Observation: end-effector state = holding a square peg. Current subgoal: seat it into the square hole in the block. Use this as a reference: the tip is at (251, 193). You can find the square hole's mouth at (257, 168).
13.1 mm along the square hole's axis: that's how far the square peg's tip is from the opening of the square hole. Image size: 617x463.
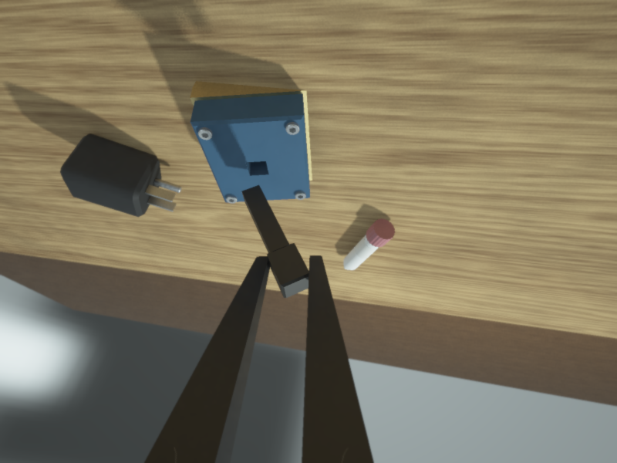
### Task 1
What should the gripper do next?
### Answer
Swing the square peg's tail end 22° left and 8° farther from the camera, pivoting on its tip. Shift the square peg 2.0 mm right and 5.0 mm closer to the camera. Then slide it straight in.
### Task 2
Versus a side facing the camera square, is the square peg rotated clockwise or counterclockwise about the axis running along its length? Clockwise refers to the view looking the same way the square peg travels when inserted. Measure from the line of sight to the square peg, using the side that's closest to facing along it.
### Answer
Clockwise
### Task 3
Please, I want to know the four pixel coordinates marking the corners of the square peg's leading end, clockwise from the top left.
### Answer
(241, 191), (259, 184), (261, 196), (245, 202)
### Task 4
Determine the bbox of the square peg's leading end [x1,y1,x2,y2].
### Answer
[241, 184, 261, 202]
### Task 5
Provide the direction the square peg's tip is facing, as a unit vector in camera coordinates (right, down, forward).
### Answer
[-0.42, -0.75, 0.52]
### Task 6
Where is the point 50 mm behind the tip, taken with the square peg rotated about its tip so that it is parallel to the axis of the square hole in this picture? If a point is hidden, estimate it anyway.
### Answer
(245, 283)
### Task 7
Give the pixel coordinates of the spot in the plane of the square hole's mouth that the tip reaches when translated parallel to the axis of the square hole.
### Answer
(253, 174)
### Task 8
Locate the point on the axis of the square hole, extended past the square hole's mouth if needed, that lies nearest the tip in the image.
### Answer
(256, 188)
